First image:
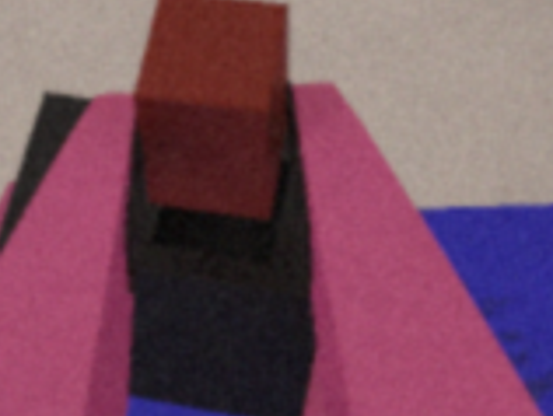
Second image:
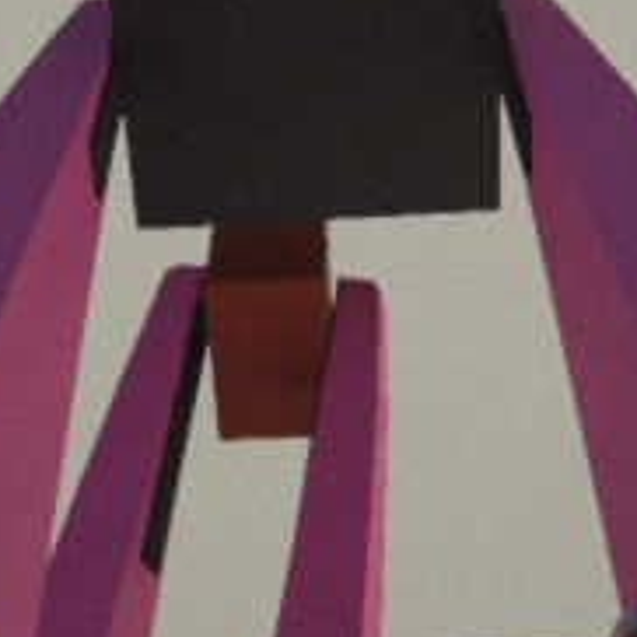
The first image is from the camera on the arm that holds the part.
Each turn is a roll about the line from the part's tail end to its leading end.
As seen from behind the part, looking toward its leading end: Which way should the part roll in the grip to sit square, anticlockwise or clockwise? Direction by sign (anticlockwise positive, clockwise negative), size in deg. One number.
12
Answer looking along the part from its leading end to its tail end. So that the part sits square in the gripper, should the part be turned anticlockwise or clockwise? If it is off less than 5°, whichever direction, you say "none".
clockwise
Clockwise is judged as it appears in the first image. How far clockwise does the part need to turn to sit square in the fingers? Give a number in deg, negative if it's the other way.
-12
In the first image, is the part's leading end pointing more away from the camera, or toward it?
away
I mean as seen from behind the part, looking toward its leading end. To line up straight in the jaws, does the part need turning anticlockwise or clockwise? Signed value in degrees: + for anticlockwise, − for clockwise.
12
